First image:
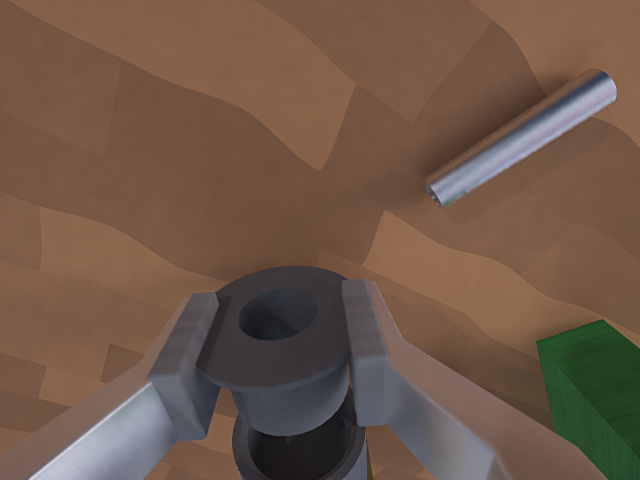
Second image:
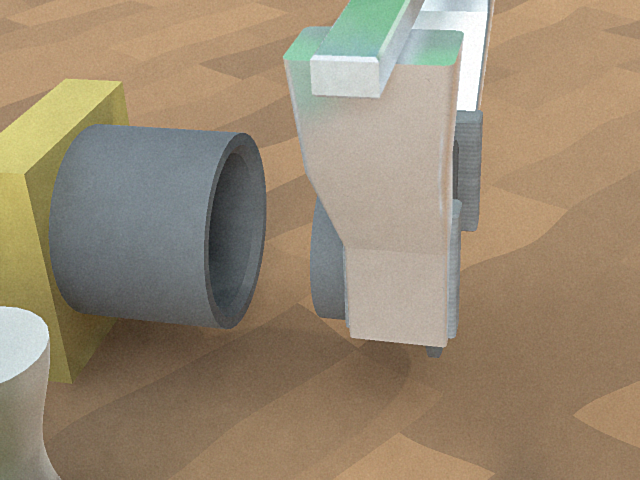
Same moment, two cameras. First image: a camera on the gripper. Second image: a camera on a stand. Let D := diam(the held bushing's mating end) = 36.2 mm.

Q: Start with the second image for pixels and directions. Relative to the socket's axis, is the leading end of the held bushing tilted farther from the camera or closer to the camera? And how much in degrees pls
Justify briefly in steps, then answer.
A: If it were straight, the held bushing would be seen about 78° from end-on
It's seen about 78° from end-on
Its tail end leans 78 - 78 = 0°
=> 0°
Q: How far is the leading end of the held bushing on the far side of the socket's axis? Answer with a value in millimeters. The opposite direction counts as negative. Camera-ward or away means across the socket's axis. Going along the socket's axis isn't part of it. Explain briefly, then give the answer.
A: The second image: leading end at [328, 239], socket at [238, 231]
The first image: leading end at [291, 379], socket at [298, 422]
Let g be the gap along the axis, d the offset away from the second image's camera, and s the offset downward in the second image
s ≈ 0.1 mm
In the second image it looks 20.9 mm out along the axis: 0.95 g + 0.31 d = 20.9
In the first image it looks 0.2 mm across the axis (right is positive): -0.73 d + 0.69 s = 0.2
Solving: g = 22.1 mm, d = -0.2 mm
=> -0.2
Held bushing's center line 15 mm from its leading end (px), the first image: [284, 344]
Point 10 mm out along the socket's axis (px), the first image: [295, 403]
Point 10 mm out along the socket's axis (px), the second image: [278, 234]
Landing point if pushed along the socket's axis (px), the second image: [237, 231]
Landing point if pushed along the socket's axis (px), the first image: [299, 422]
